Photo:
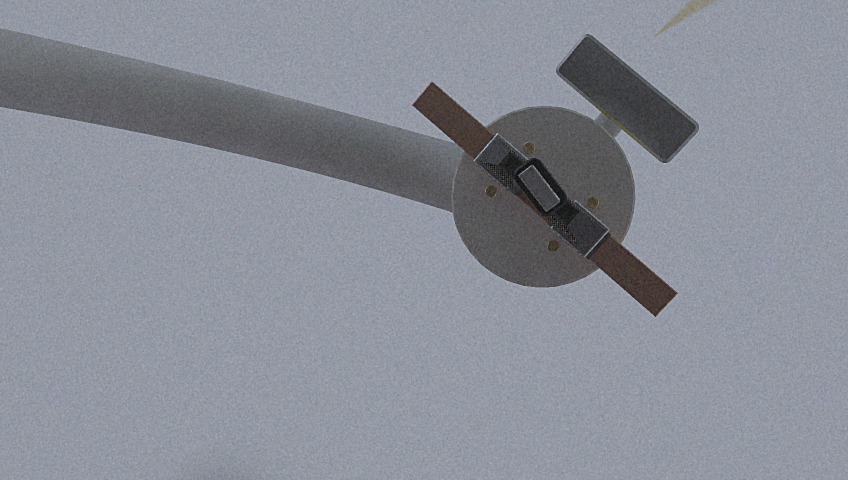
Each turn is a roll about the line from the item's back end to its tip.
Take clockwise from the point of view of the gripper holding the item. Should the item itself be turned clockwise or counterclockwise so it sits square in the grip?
Clockwise
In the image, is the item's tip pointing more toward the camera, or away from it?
Toward
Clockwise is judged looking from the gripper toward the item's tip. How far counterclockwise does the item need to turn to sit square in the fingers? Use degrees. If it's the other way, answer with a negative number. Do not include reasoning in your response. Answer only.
-11
